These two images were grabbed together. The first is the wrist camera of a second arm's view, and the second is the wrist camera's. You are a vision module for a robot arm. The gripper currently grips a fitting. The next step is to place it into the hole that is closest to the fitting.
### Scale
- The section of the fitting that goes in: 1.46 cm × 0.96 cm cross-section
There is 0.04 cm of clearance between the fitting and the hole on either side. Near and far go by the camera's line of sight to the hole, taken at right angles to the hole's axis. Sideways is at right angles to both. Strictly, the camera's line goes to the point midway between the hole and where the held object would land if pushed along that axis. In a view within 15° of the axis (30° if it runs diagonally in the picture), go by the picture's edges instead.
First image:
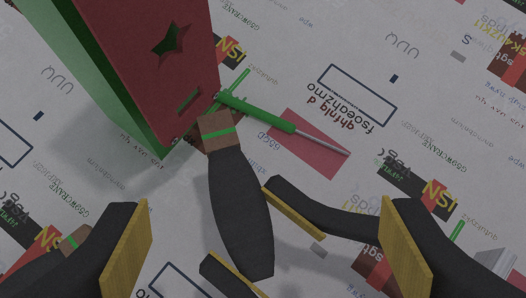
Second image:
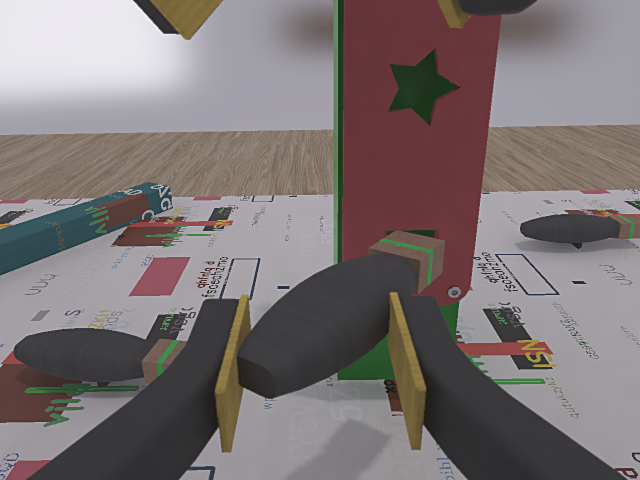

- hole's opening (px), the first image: [190, 102]
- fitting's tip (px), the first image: [213, 116]
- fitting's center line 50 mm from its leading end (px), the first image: [245, 227]
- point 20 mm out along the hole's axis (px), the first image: [224, 128]
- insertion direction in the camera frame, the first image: [-0.78, -0.59, 0.18]
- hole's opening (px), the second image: [410, 246]
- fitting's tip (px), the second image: [419, 250]
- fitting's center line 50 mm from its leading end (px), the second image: [320, 326]
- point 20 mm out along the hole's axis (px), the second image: [423, 275]
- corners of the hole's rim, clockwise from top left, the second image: [386, 231], [436, 230], [434, 261], [385, 261]
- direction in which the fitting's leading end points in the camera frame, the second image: [0.57, -0.30, 0.76]
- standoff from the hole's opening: 15 mm
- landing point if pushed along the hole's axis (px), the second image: [411, 231]
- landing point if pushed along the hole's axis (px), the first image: [188, 97]
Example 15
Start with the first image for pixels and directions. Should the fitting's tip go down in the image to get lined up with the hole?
yes
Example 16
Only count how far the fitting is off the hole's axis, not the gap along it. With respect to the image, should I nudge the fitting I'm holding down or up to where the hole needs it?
down
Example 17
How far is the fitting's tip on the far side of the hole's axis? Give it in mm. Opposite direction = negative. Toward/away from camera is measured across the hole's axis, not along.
-5
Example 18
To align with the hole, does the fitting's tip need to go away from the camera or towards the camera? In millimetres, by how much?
away, 5 mm
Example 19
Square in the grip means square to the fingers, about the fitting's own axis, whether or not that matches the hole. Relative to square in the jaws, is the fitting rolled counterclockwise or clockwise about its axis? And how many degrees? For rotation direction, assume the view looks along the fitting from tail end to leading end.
clockwise, 1°
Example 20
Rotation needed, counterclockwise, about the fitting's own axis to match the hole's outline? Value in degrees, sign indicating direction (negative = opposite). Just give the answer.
0
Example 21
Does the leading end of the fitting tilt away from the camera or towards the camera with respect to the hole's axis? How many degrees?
away, 12°
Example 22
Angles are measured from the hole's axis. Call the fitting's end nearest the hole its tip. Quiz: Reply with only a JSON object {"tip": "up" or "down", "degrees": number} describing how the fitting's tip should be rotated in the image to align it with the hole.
{"tip": "down", "degrees": 33}
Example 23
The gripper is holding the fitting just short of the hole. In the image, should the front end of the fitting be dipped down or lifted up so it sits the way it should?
down
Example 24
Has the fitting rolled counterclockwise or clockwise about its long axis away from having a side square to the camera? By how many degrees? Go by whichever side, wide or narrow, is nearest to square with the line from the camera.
clockwise, 1°
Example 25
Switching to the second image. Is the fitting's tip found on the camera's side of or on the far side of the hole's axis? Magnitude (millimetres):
camera's side, 5 mm
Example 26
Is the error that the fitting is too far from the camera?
No
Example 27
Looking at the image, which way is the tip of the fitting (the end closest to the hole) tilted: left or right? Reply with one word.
right
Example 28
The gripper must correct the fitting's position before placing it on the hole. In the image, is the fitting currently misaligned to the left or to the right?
To the right
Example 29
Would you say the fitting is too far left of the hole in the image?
No
